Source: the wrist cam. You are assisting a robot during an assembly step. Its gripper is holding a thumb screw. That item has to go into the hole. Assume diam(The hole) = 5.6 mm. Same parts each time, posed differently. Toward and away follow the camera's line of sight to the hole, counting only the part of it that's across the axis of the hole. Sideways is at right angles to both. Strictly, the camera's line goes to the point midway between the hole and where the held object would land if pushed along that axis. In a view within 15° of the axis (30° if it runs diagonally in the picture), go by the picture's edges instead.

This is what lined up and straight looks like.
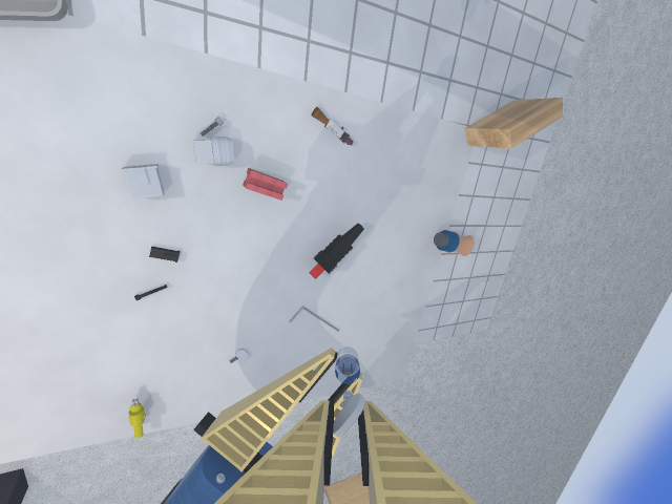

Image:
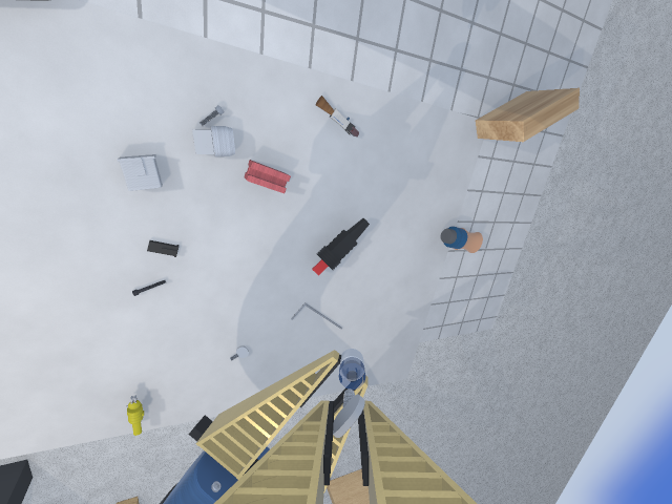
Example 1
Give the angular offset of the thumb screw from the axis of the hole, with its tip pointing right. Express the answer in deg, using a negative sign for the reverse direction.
2.3
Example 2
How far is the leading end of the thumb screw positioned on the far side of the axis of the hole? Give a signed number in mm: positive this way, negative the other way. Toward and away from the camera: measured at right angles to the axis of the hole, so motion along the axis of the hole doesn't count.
1
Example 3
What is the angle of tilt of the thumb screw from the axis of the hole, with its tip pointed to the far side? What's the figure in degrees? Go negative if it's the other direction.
-2.7
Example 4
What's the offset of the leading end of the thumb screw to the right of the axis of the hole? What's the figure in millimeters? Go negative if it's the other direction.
-1
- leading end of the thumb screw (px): (349, 393)
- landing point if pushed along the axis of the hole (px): (349, 378)

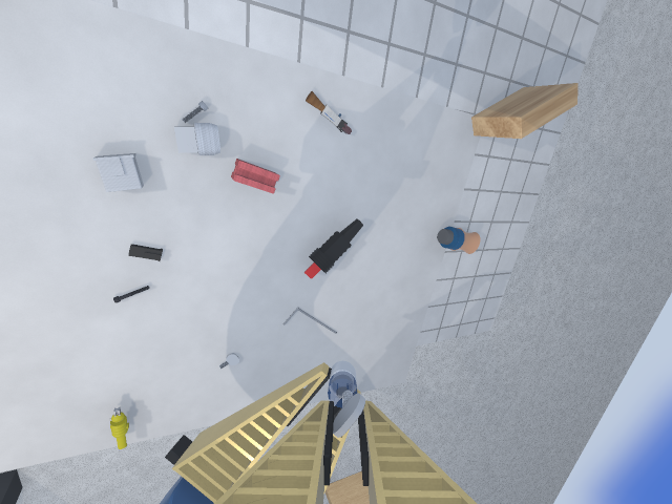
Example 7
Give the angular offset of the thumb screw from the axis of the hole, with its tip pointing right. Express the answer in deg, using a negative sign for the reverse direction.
-0.3
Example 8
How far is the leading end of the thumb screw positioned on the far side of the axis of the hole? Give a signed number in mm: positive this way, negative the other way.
0
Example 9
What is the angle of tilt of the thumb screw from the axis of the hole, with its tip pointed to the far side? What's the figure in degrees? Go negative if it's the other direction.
0.2
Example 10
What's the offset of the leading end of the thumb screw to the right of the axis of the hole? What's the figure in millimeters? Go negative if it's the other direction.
2
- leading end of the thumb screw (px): (347, 395)
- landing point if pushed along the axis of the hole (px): (347, 394)

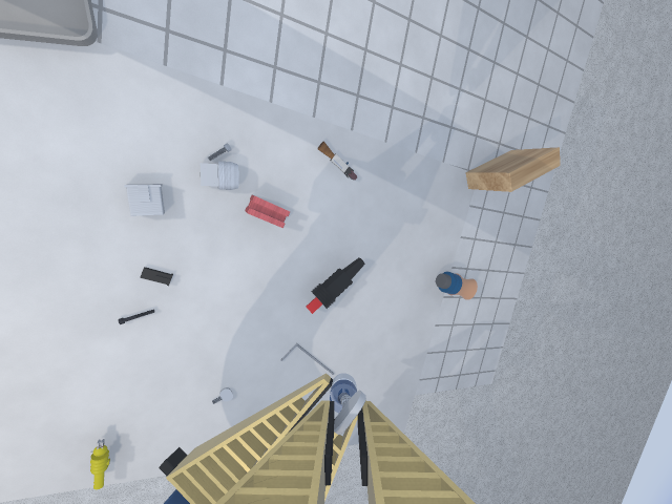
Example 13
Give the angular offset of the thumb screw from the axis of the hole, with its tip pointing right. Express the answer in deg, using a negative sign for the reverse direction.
-3.8
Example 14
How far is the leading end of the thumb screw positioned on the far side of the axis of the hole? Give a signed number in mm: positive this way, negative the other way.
-1
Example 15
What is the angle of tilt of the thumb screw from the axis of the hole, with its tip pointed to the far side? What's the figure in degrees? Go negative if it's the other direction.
1.3
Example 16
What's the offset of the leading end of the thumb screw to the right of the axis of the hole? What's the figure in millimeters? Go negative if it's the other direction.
1
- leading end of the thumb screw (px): (346, 399)
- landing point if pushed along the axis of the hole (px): (346, 396)

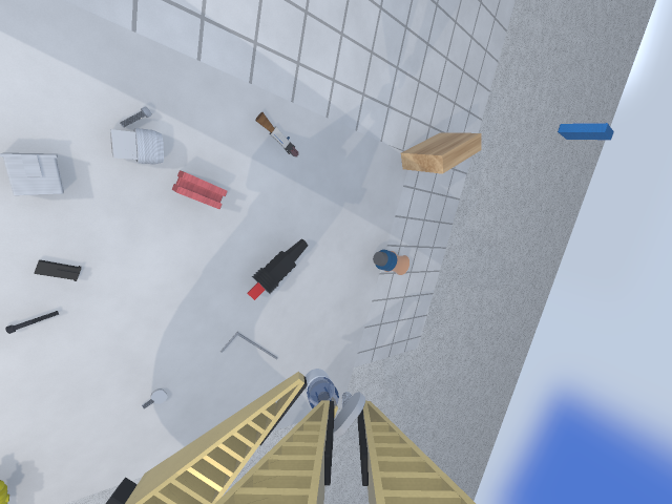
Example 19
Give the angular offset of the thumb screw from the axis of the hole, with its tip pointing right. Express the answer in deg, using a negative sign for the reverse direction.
10.9
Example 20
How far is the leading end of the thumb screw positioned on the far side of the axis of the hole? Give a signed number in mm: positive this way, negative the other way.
5
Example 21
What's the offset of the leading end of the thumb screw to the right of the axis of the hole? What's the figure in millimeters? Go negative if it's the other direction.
9
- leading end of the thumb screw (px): (346, 396)
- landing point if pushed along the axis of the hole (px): (346, 396)

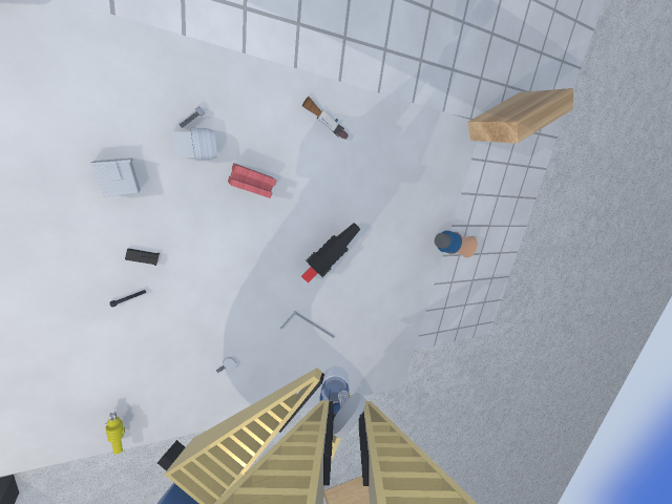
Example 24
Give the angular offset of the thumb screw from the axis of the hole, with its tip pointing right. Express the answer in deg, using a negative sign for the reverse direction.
-7.1
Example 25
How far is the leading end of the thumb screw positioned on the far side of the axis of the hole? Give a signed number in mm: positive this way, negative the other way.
-2
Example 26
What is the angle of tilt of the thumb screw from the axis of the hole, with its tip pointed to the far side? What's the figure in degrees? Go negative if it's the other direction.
0.3
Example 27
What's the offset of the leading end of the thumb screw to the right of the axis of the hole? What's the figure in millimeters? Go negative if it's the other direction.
4
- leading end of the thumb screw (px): (343, 395)
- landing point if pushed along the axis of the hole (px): (343, 394)

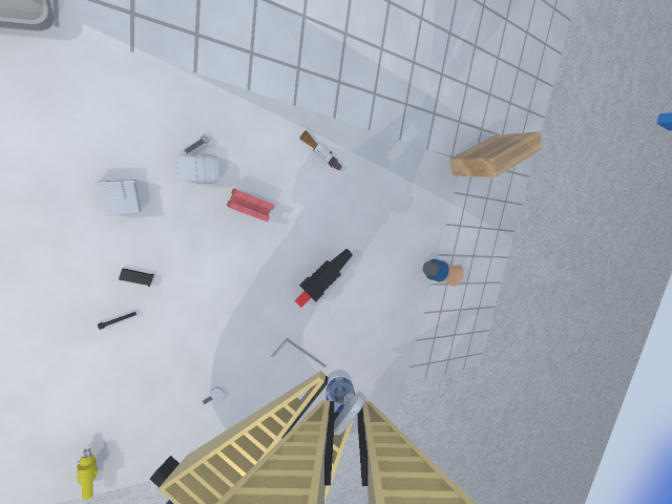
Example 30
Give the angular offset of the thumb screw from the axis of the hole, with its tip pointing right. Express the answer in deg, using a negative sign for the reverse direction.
4.9
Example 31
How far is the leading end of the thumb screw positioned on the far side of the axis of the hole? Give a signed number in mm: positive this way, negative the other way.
1
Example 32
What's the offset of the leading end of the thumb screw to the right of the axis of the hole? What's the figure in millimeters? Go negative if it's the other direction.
4
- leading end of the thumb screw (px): (349, 398)
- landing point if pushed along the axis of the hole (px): (349, 397)

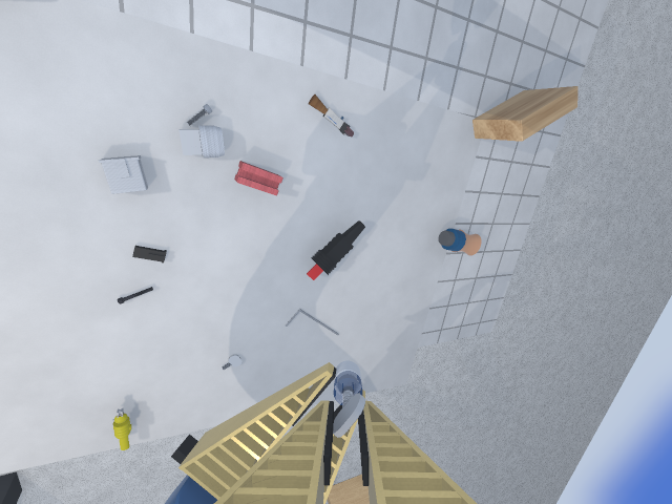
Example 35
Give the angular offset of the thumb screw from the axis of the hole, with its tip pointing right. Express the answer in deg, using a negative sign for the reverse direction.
0.0
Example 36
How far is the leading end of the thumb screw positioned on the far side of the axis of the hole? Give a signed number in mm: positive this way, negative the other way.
0
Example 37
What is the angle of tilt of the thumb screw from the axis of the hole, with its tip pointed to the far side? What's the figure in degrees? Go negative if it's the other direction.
-0.2
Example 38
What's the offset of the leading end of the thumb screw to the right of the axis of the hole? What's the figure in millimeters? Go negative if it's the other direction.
0
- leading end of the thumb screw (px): (348, 395)
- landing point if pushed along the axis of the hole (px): (348, 392)
